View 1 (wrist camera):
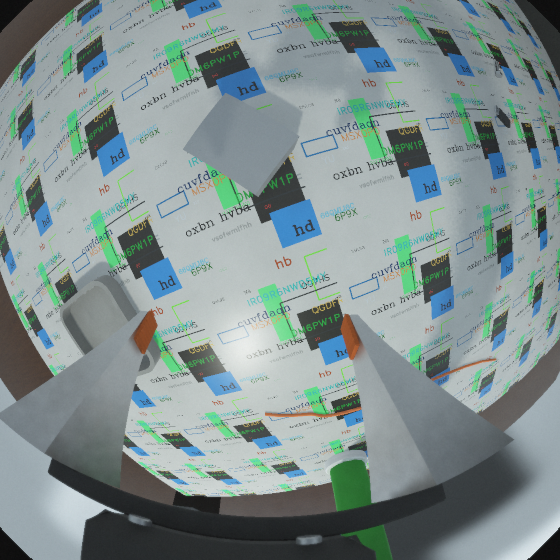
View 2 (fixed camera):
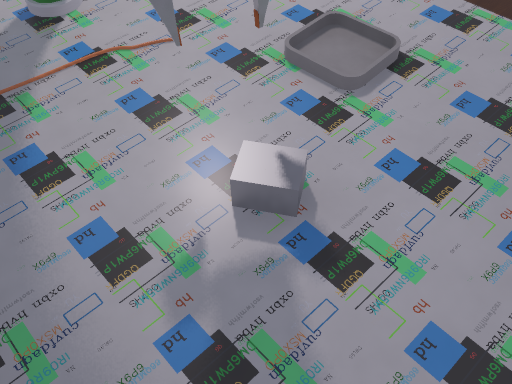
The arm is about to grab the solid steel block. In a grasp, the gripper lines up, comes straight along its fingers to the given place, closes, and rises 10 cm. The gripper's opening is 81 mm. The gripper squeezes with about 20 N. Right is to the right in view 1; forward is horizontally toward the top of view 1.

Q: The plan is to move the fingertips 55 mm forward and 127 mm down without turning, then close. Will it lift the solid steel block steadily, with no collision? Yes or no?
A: No

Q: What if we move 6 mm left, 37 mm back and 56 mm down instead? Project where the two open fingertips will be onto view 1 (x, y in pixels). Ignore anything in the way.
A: [192, 328] and [306, 330]

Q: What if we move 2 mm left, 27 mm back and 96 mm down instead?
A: [208, 294] and [304, 295]

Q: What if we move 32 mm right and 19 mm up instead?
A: [215, 345] and [427, 337]

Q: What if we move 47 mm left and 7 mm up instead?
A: [75, 318] and [226, 332]
